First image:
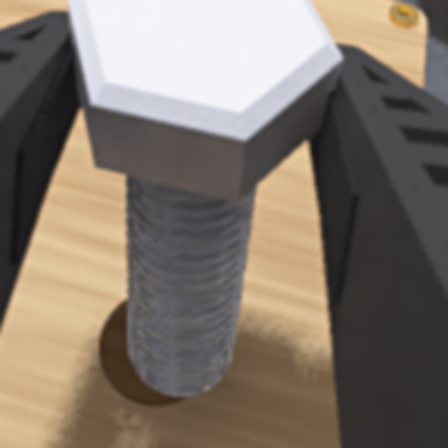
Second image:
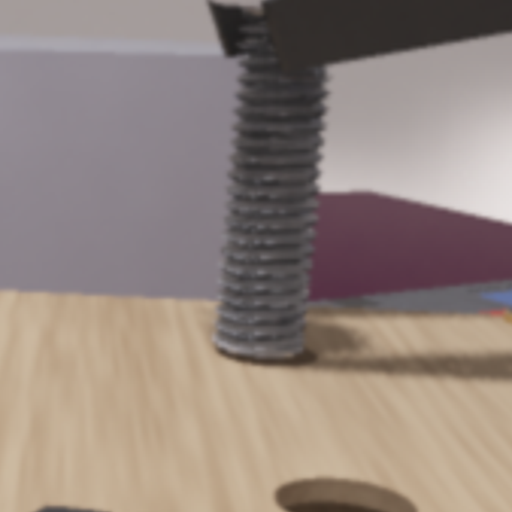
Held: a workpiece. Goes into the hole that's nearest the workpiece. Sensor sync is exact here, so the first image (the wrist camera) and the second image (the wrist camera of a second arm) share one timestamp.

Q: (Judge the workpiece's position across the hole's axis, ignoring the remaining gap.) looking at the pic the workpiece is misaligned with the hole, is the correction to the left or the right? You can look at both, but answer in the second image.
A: to the right

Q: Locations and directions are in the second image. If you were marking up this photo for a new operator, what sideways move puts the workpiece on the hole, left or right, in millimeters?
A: Right, 1.6 mm

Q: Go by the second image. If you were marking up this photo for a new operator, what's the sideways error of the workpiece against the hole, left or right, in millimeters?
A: Left, 1.6 mm

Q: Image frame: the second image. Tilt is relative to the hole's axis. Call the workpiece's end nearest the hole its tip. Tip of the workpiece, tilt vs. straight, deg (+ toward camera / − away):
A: -2°

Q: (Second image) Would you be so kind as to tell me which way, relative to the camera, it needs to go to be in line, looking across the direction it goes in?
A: Toward the camera

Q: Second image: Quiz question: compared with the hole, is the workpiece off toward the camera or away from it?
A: Away from it

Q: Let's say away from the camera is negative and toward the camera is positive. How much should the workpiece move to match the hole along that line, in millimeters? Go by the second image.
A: +3.3 mm
